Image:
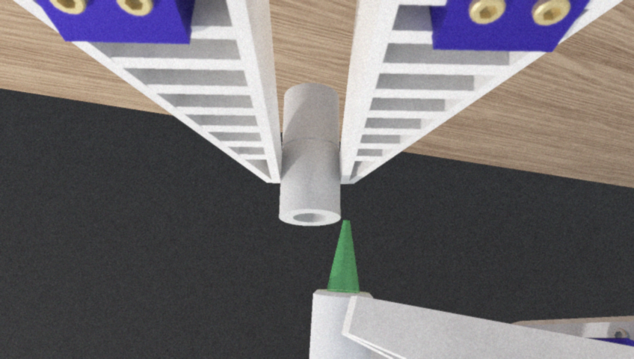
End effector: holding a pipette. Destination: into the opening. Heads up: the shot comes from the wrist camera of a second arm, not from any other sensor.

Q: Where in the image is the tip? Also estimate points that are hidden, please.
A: (346, 220)

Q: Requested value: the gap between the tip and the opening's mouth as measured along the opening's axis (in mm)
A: 0 mm

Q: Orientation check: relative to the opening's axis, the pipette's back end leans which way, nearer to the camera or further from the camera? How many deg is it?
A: Further, 9.3 degrees

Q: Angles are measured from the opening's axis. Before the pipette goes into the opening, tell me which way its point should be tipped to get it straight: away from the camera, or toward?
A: Away

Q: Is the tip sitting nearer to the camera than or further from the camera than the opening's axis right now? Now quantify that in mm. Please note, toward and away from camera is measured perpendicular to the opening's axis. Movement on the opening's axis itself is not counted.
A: Further, 2 mm

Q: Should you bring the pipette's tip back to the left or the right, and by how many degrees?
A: The left, 3.4°

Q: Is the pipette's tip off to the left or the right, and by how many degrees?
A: The right, 3.4°

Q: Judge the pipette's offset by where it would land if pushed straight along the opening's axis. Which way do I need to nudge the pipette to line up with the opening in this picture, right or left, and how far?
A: Left, 11 mm

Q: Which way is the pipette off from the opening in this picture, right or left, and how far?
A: Right, 11 mm

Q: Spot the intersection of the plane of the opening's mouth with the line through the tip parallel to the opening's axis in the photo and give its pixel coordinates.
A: (346, 219)

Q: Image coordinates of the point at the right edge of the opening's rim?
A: (327, 217)

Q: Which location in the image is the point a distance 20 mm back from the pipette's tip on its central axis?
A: (343, 291)
